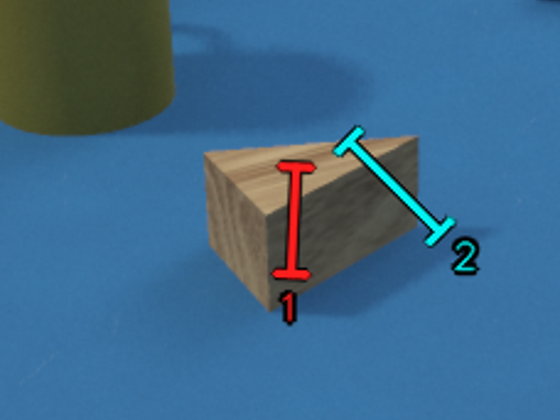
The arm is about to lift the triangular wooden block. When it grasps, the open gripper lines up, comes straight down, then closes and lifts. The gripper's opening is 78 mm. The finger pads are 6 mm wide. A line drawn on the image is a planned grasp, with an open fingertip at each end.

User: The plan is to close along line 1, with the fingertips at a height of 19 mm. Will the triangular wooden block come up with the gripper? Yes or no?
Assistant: Yes
